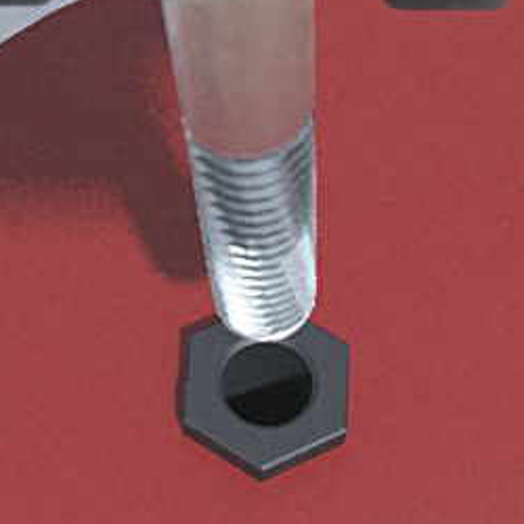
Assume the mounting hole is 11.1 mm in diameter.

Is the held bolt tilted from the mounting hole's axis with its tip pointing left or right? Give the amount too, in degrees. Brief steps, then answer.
Tip at (265, 298)
30 mm back along its center line: (245, 77)
If it were straight, that would be at (284, 77)
The difference has a component of 39.0 px left
At about 14.2 px/mm, that's 39.0 / 14.2 = 2.7 mm
Its top leans asin(2.7 / 30) = 5° that way, so its tip points right
So: 5 deg right

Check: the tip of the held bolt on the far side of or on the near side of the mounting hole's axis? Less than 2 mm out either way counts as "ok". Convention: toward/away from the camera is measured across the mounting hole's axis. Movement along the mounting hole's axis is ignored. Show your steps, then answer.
Tip at (265, 298), mounting hole at (267, 380)
Gap along the axis ≈ 23.6 mm
Pushed straight in, it lands at (256, 401)
Its miss has a component of 21.5 px to the near side
Scale that way ≈ 7.71 px/mm
Offset = 21.5 / 7.71 = 2.8 mm
So: Near side
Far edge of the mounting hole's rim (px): (271, 339)
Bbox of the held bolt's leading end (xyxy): [216, 255, 314, 342]
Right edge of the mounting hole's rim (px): (313, 385)
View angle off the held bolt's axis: 30 deg
